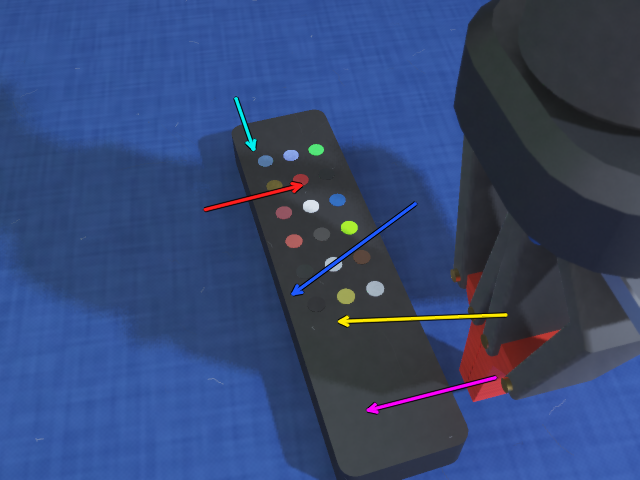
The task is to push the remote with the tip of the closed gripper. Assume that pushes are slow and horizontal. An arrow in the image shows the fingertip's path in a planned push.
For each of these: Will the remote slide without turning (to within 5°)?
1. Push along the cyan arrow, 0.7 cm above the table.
Yes.
